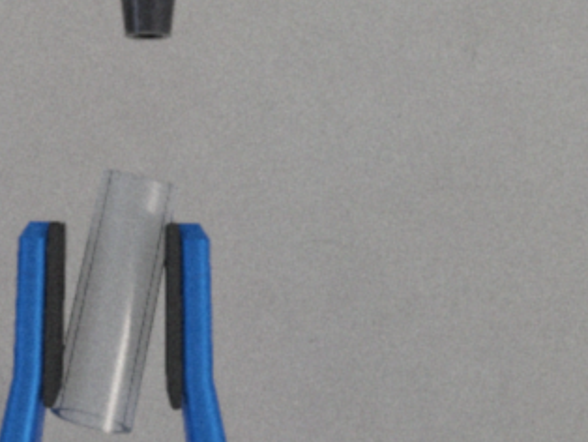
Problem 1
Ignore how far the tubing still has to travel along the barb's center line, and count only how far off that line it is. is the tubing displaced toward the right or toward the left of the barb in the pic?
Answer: toward the left

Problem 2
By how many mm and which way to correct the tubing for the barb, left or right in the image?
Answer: 1.0 mm right

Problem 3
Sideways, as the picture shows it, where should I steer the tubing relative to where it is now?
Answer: Further right

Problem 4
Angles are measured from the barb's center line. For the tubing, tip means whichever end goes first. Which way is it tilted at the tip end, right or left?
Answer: right

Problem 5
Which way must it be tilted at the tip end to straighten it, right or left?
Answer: left

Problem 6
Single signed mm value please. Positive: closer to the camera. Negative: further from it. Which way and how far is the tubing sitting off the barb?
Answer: -8.9
